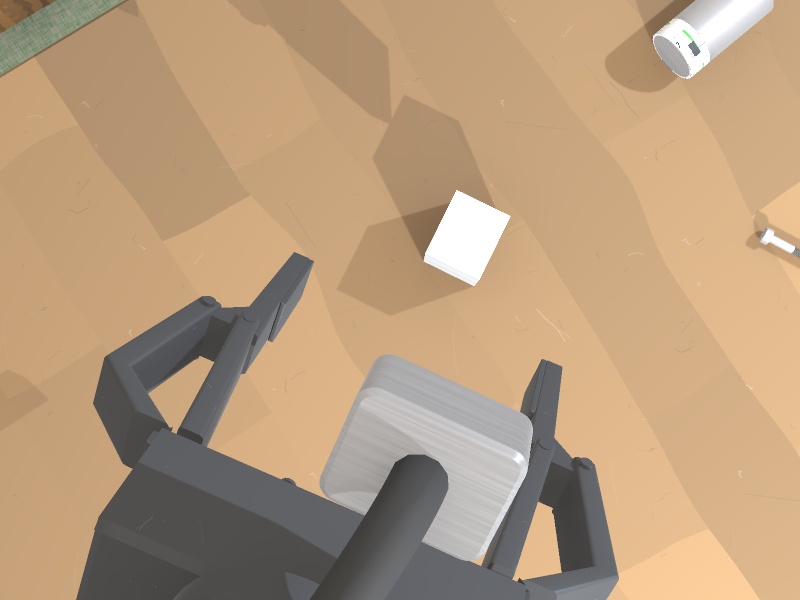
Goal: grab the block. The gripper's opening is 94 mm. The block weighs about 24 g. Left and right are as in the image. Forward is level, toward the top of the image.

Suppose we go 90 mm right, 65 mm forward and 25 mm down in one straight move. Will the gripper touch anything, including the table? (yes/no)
no
